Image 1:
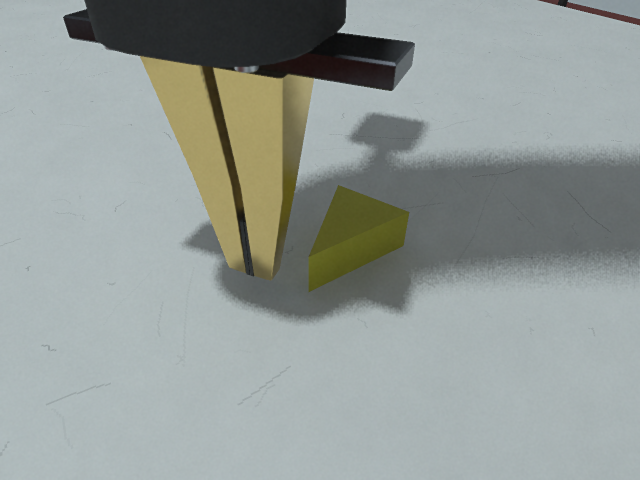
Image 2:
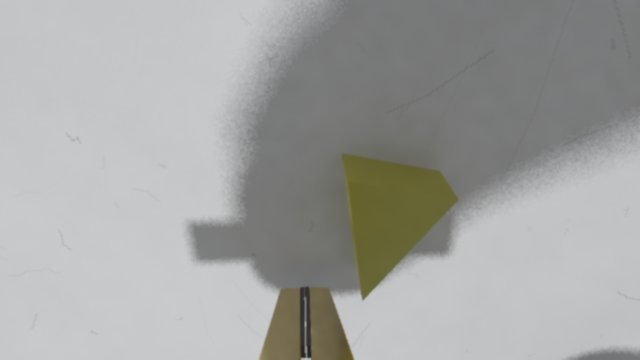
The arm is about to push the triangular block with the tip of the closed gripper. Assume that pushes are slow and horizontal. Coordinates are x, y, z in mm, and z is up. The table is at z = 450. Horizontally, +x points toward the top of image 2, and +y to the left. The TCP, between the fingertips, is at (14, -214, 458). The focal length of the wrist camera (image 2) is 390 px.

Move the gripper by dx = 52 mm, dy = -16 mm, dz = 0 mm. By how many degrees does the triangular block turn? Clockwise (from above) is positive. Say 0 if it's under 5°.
17

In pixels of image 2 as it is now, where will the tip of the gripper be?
(354, 164)

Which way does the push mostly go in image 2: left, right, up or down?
up
